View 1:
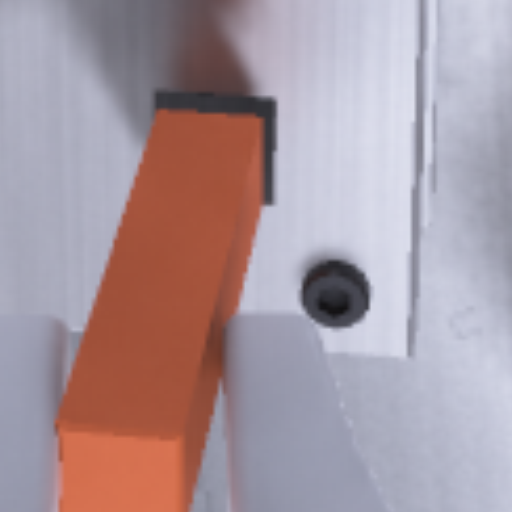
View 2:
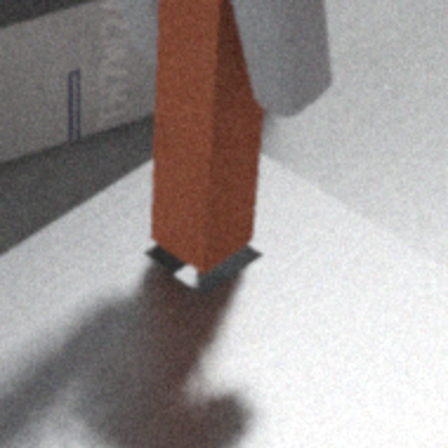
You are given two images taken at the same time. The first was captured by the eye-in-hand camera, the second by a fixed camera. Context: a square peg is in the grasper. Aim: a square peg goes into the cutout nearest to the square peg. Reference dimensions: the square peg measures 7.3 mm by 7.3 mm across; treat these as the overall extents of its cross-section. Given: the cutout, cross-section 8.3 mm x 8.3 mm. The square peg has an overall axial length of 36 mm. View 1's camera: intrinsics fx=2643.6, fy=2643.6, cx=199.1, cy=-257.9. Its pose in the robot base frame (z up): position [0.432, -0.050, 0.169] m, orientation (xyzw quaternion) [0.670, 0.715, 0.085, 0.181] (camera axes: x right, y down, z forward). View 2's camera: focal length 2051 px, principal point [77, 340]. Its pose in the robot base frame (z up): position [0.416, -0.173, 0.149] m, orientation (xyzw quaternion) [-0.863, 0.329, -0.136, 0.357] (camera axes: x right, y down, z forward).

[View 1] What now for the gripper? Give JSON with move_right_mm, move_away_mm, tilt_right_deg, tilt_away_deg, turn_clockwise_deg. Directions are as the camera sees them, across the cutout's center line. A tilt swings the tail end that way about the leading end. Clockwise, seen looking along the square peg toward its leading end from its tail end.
{"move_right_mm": 0.1, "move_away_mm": 0.4, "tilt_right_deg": 0, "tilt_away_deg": 0, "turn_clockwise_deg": 0}
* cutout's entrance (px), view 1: [214, 148]
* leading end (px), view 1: [210, 157]
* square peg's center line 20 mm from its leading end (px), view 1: [164, 320]
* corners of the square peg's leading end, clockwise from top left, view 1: [158, 106], [263, 114], [262, 206], [158, 198]
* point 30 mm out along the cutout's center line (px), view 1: [142, 404]
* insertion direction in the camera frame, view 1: [0.15, -0.36, 0.92]
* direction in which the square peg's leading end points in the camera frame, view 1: [0.15, -0.36, 0.92]
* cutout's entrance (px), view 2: [203, 254]
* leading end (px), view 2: [201, 241]
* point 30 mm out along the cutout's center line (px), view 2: [218, 8]
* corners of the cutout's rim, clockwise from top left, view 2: [145, 253], [202, 215], [261, 254], [205, 294]
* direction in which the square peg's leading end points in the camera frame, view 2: [0.00, 0.71, 0.71]
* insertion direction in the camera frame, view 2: [0.00, 0.71, 0.71]
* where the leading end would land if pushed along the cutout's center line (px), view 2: [200, 255]
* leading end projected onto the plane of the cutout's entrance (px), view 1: [214, 143]
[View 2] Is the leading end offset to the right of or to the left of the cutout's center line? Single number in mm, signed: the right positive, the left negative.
0
